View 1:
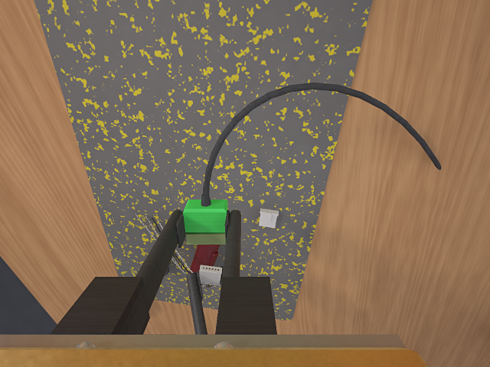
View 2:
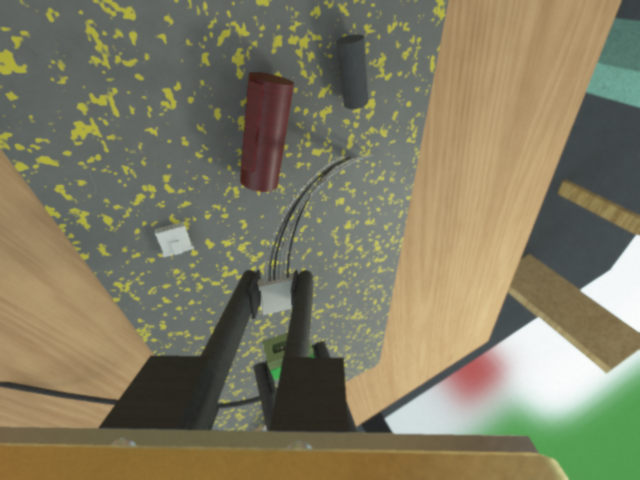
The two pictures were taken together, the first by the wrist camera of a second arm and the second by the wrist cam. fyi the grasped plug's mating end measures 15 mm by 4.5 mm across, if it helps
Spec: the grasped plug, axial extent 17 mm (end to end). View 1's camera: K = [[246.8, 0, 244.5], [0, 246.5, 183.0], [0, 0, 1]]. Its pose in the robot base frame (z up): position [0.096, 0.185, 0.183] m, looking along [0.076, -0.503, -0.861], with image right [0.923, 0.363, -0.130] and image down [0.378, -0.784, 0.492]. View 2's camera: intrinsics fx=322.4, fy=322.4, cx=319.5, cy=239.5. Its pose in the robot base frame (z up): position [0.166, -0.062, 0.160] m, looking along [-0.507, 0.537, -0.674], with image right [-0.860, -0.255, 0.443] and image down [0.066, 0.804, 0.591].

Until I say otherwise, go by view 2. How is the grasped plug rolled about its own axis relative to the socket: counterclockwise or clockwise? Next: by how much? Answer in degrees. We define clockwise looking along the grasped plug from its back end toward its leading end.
counterclockwise, 1.3°
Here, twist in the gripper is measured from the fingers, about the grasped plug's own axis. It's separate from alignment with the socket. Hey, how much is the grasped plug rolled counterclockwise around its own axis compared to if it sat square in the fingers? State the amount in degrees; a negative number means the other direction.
21.5
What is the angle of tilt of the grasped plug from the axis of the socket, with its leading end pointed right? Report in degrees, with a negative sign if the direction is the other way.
-9.3
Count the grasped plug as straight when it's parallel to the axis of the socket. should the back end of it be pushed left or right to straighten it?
left
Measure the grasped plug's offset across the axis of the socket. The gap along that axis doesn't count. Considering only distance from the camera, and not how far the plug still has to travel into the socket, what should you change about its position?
Move it closer to the camera
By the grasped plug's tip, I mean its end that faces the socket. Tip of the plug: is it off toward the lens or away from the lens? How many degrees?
Toward the lens, 15.3°
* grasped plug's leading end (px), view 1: (211, 268)
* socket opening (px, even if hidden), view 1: (208, 238)
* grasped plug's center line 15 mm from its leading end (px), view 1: (209, 280)
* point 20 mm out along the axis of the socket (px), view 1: (210, 263)
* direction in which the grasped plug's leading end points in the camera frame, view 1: [0.16, -0.76, -0.64]
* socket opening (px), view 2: (287, 344)
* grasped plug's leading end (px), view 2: (278, 308)
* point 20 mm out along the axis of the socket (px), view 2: (281, 326)
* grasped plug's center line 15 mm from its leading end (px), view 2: (276, 282)
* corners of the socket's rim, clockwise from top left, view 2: (271, 345), (300, 335), (302, 343), (273, 354)
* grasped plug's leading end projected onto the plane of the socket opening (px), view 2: (286, 336)
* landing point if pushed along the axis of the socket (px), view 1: (208, 233)
